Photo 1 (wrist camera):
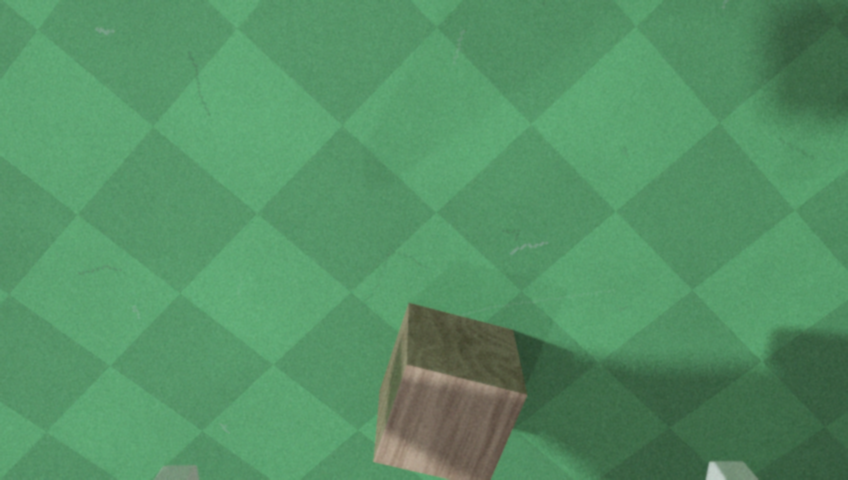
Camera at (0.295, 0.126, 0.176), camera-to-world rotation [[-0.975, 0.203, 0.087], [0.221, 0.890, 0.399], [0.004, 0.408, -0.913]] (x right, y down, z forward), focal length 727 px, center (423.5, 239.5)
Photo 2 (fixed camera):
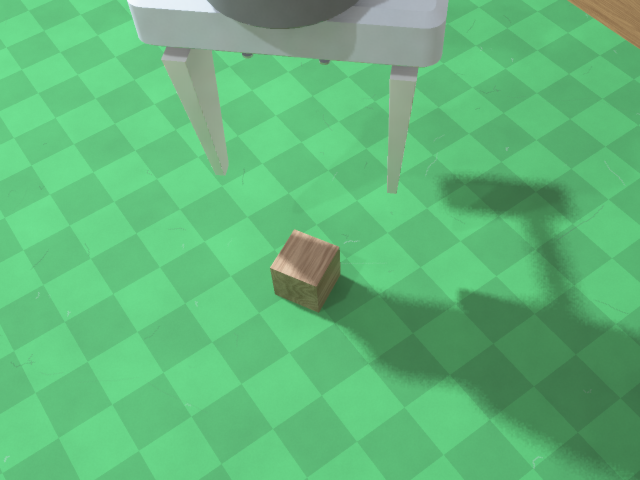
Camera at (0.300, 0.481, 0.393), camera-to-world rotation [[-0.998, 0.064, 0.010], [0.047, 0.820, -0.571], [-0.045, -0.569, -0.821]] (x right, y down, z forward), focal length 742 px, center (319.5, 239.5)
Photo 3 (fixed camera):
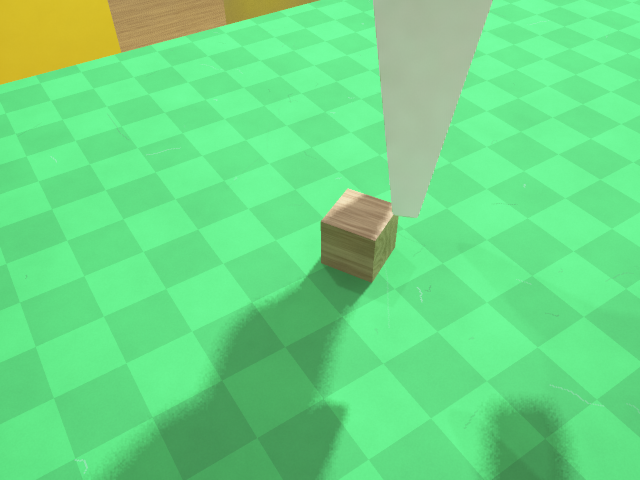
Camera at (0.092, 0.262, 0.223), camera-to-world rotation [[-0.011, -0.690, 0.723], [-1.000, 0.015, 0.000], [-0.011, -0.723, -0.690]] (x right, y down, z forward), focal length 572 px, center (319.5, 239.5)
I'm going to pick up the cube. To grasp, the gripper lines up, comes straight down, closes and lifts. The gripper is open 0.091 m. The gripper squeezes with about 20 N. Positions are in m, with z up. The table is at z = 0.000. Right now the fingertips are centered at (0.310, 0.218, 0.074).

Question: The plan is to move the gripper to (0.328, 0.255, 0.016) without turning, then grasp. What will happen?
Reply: It slips out as the fingers close.

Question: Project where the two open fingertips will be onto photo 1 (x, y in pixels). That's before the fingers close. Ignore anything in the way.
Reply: (242, 445) and (572, 442)

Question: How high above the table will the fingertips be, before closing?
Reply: 0.016 m
